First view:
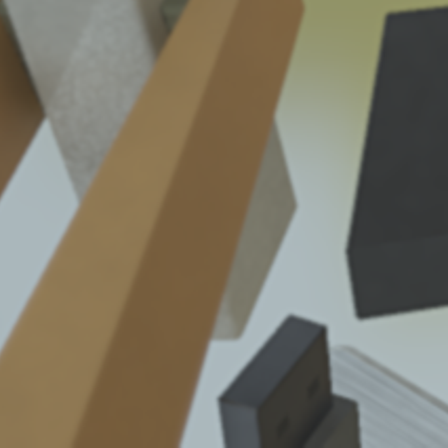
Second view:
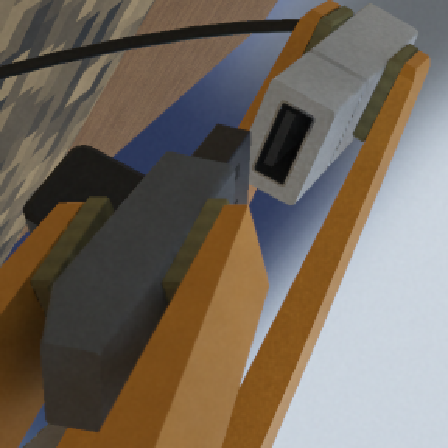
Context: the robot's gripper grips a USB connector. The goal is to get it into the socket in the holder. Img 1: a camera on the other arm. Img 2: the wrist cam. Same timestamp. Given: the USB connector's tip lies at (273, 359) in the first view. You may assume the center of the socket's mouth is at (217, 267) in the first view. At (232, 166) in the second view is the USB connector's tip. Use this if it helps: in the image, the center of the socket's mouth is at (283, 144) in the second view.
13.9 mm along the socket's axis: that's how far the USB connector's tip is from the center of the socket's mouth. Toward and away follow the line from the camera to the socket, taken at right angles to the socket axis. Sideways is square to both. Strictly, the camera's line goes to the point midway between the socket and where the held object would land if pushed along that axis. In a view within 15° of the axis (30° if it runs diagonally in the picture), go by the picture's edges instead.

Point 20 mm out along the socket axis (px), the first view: (261, 414)
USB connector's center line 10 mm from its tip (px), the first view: (281, 429)
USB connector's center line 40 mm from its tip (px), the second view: (100, 350)
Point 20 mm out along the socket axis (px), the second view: (221, 202)
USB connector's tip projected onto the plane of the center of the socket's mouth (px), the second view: (274, 129)
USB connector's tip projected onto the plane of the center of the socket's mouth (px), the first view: (243, 255)

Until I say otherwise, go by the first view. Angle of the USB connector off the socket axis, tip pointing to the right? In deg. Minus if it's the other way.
6.4

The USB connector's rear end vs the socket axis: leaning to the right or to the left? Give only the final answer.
Left

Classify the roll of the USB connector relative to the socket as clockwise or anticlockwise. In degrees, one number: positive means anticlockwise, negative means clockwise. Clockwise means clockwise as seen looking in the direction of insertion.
16.3

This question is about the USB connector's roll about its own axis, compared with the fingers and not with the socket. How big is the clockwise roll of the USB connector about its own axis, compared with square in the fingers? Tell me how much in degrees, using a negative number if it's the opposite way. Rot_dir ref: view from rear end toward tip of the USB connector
12.8

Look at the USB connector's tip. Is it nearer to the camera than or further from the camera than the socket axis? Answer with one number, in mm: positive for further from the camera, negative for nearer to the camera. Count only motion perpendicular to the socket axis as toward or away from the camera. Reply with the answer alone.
0.4

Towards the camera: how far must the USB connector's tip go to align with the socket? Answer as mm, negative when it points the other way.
0.4

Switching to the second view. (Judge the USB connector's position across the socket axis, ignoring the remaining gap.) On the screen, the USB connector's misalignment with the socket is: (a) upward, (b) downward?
(a) upward
